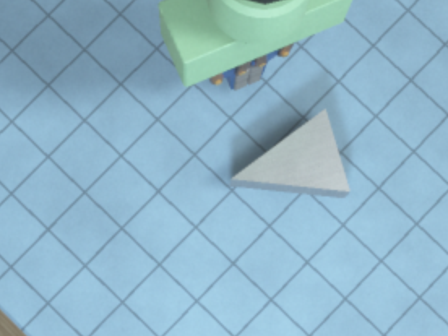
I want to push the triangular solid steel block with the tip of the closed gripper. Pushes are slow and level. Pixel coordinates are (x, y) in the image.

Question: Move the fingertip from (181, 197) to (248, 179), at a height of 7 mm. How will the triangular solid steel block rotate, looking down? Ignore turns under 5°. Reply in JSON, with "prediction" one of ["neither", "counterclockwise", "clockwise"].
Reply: {"prediction": "neither"}
